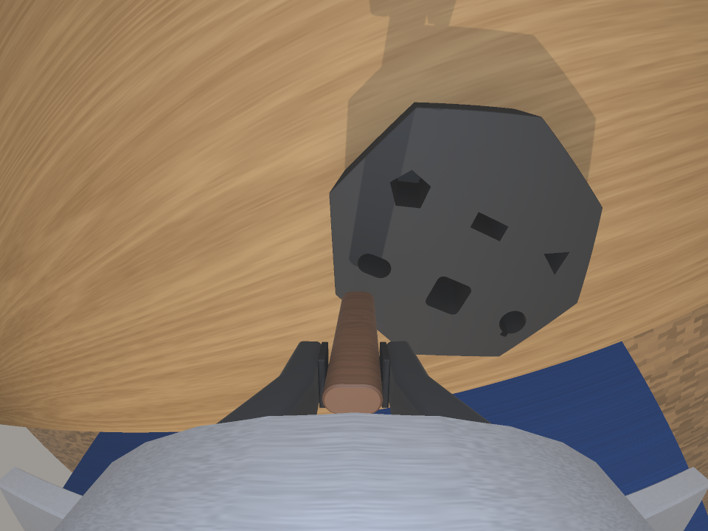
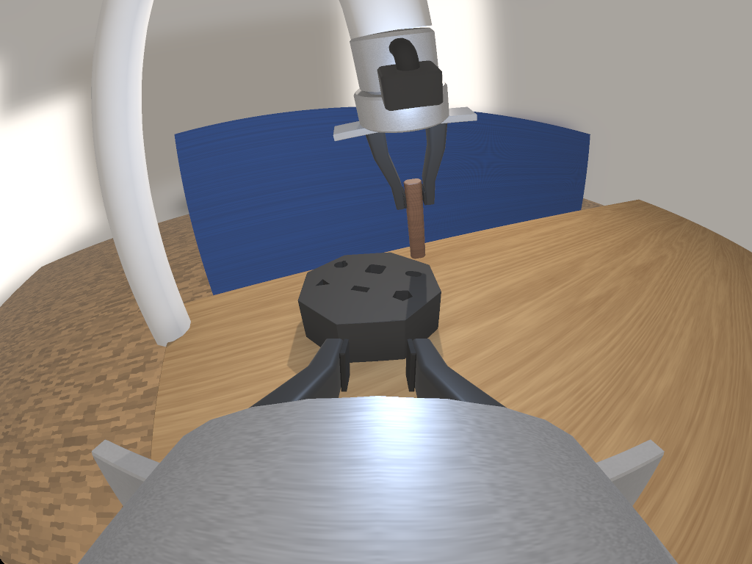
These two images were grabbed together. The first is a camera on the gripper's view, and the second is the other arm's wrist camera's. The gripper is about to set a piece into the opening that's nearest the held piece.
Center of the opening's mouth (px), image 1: (374, 266)
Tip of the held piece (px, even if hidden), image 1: (358, 300)
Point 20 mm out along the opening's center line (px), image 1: (370, 285)
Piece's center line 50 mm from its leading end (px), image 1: (355, 338)
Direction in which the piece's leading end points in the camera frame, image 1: [0.03, -0.20, 0.98]
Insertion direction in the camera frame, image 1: [0.14, -0.48, 0.87]
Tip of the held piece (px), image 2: (418, 255)
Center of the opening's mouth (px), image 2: (413, 273)
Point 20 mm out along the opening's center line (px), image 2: (413, 257)
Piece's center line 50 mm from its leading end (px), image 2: (415, 219)
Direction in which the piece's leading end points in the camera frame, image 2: [0.14, 0.68, 0.72]
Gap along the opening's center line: 16 mm
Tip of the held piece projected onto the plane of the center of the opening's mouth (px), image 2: (417, 268)
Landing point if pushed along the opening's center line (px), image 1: (361, 284)
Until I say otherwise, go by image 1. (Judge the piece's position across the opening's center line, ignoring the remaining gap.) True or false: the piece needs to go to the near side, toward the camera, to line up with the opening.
True
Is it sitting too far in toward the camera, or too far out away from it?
Too far out away from it
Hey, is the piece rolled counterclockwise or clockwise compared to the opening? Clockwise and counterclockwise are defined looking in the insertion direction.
Counterclockwise
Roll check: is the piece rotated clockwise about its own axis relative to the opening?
No
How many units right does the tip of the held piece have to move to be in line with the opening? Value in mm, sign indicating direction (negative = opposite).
5
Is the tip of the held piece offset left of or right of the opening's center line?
Left
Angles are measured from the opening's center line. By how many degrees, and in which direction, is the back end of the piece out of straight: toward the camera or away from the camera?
18°, toward the camera
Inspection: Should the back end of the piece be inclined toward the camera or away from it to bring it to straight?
The back end should be inclined 18° away from the camera.
